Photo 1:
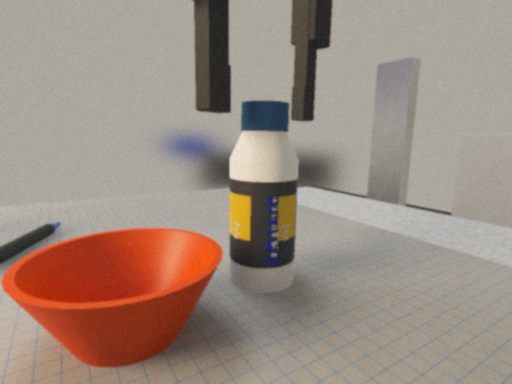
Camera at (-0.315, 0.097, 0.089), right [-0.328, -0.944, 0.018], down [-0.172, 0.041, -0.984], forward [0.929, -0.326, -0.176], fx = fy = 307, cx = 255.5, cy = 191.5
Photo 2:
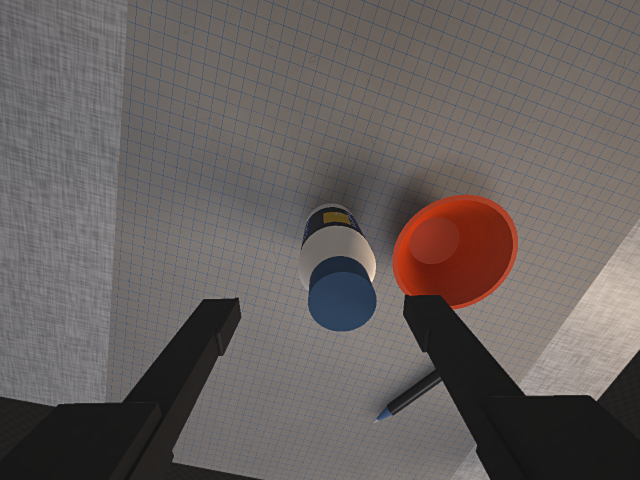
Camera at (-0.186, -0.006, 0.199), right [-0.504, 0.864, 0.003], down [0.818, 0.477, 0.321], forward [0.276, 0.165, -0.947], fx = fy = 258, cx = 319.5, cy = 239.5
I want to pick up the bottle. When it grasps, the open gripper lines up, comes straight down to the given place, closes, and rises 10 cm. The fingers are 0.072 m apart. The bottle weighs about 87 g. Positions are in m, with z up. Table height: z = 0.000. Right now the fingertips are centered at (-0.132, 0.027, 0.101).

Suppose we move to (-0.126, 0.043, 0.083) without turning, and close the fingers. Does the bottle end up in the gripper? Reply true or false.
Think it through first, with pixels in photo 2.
Open fingertips: (272, 308) and (409, 306)
Their height above the table: 0.083 m
Way in: clear.
The fingers overlap it by 0.022 m from their tips.
They only catch its edge, so the first finger pushes it aside.
Answer: false

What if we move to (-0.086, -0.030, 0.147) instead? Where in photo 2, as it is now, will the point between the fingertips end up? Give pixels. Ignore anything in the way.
(70, 429)

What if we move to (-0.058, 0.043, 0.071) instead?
(283, 375)
